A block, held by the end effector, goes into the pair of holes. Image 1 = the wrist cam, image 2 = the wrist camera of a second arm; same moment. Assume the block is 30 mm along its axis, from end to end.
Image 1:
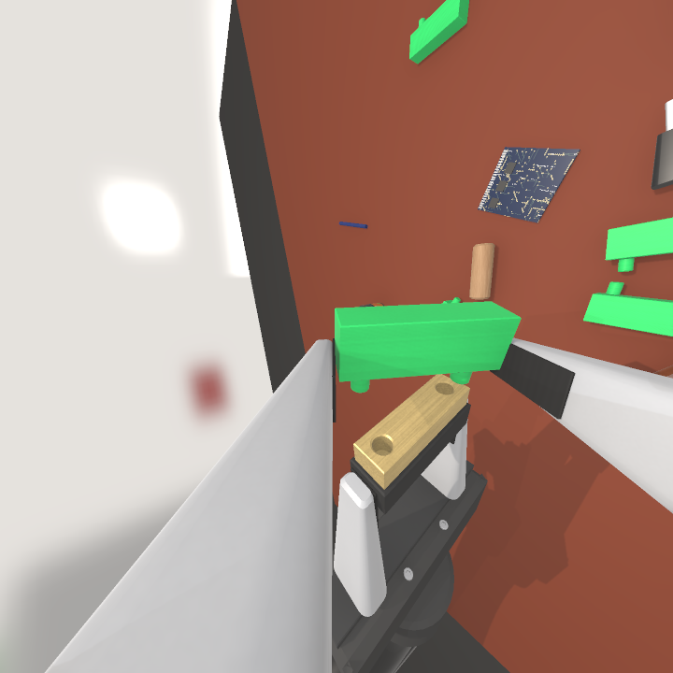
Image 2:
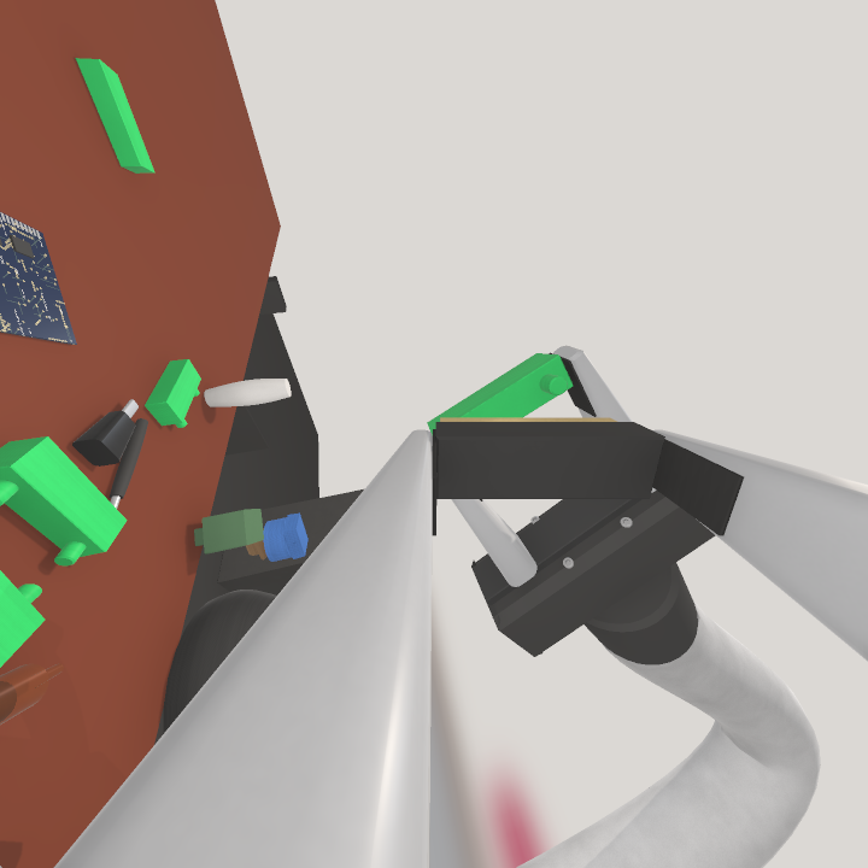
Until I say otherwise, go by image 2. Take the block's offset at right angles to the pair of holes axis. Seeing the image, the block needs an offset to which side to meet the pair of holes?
The right

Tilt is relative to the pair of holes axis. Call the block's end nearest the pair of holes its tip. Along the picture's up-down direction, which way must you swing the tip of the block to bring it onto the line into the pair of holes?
Downward

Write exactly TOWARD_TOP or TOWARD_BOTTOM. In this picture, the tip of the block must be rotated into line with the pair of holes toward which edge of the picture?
TOWARD_BOTTOM

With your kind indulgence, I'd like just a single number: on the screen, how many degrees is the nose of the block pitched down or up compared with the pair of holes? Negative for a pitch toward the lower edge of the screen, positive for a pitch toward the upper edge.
+2°

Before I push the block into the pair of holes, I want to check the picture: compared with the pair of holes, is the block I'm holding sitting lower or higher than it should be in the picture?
higher

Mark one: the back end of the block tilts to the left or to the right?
left

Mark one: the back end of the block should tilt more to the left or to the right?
right

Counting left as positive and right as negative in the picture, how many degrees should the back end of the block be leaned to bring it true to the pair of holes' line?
-7°
